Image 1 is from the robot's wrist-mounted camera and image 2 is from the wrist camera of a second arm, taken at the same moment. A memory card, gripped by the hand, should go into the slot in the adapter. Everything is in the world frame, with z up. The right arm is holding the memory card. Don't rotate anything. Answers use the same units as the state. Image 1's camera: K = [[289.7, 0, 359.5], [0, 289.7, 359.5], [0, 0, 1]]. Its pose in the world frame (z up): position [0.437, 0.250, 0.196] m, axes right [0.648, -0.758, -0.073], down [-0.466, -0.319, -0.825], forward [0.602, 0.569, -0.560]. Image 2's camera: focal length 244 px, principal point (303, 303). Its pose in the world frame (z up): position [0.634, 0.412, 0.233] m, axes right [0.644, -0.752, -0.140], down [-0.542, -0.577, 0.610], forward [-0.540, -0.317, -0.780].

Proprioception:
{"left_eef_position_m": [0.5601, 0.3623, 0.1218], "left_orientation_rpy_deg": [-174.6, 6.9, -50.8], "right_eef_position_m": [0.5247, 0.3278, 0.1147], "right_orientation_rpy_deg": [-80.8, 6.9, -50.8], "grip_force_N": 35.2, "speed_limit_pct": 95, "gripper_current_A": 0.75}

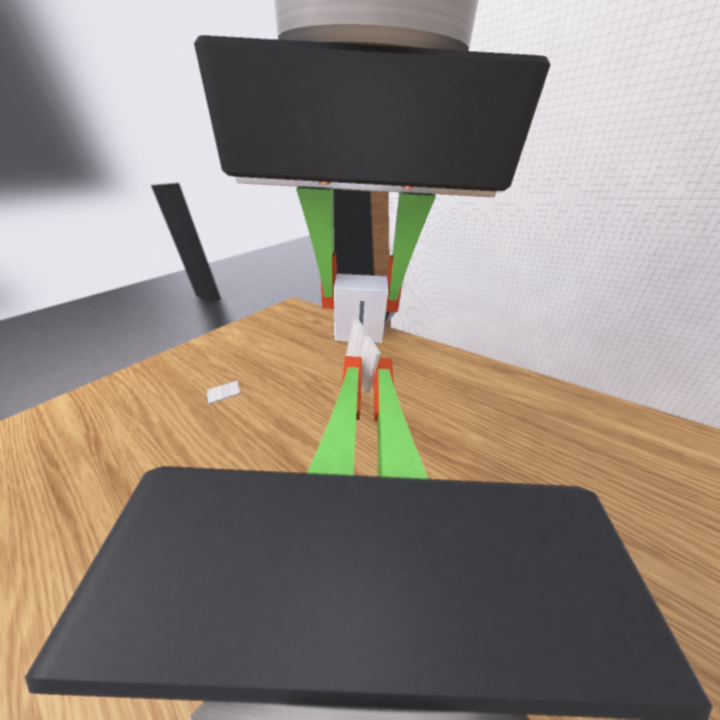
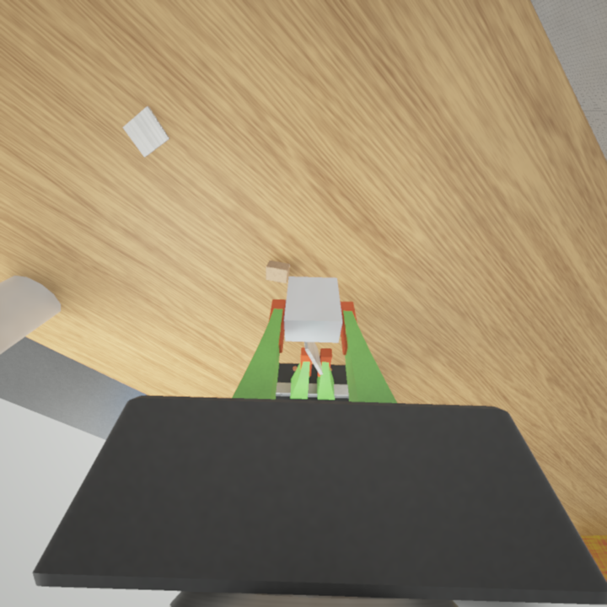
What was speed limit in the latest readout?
95%
